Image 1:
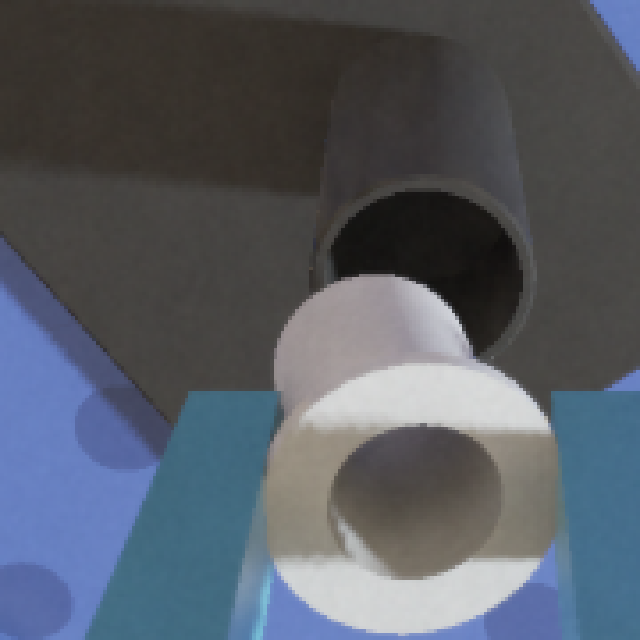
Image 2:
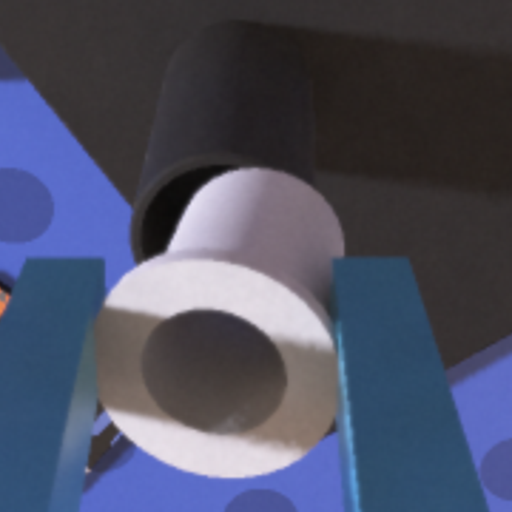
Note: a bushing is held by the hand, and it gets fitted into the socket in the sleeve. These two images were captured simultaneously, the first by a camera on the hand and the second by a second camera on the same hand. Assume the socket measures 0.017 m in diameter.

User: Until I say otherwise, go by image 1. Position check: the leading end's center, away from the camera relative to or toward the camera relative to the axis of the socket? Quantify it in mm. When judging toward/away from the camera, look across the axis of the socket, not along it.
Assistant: away, 4 mm

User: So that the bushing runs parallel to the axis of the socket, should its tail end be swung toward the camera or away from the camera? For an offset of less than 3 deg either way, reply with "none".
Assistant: none

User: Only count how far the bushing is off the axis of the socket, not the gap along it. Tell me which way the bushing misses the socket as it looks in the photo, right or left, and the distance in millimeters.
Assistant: Left, 4 millimeters

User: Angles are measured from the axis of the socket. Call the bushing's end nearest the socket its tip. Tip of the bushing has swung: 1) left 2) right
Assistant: 1

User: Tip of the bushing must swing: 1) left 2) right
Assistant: 2

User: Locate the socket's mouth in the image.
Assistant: (423, 282)

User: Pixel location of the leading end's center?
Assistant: (371, 365)

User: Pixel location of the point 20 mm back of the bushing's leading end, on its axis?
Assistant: (408, 481)

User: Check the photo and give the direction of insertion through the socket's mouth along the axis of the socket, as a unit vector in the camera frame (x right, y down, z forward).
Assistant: [-0.03, -0.44, 0.90]

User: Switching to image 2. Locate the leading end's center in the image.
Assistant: (262, 242)

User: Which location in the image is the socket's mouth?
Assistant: (222, 239)

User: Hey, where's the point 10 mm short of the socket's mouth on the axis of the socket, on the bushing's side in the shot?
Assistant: (217, 286)

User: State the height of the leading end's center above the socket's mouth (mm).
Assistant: 8 mm

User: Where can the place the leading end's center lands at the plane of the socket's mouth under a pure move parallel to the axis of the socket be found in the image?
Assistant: (264, 207)

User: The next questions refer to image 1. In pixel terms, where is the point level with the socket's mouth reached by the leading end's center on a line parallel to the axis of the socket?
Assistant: (373, 323)

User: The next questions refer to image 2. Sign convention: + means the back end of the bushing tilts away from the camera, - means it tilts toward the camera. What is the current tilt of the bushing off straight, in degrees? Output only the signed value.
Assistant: +2

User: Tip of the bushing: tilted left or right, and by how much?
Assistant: Right by 9°

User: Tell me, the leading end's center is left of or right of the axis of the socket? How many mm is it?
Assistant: right, 4 mm
